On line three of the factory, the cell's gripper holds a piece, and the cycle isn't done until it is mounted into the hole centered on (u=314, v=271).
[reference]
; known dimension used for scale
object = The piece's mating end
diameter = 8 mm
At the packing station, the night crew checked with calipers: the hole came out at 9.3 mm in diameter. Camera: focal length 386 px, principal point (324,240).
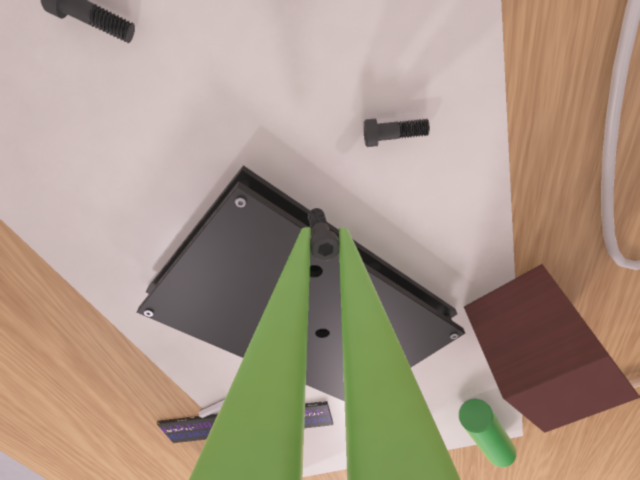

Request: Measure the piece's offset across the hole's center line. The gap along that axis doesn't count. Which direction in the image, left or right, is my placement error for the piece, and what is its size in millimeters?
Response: Right, 2 mm

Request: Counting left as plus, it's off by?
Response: -2 mm

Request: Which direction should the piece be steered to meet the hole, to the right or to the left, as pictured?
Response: It should be steered to the left.

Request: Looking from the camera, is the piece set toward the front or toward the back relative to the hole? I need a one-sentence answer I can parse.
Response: It is set toward the front.

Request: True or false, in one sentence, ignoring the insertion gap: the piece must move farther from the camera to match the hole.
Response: True, it must move farther from the camera.

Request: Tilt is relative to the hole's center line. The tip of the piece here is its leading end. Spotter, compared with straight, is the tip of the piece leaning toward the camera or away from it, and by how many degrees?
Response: Away from the camera, 4°

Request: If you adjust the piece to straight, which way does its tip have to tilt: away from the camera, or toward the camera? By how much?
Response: Toward the camera, 4 degrees

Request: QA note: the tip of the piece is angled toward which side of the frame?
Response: Left

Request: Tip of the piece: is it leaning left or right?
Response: Left.
